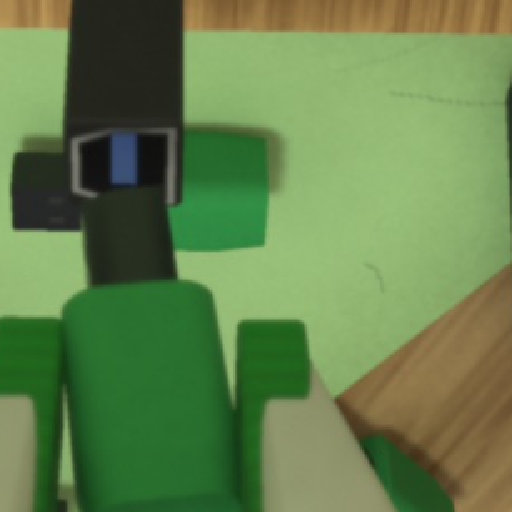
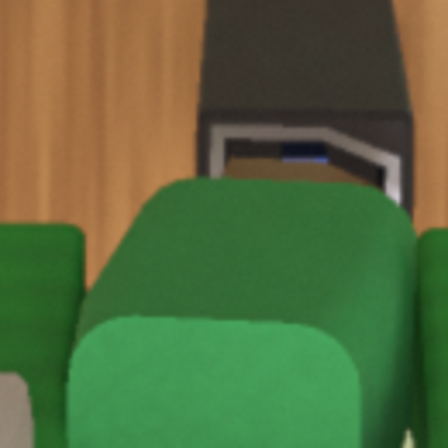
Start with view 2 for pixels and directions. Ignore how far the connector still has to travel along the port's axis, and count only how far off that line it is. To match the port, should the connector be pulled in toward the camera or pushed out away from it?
Pushed out

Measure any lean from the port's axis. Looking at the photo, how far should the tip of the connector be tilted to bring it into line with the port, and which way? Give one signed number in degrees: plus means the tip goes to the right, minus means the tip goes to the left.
-7°
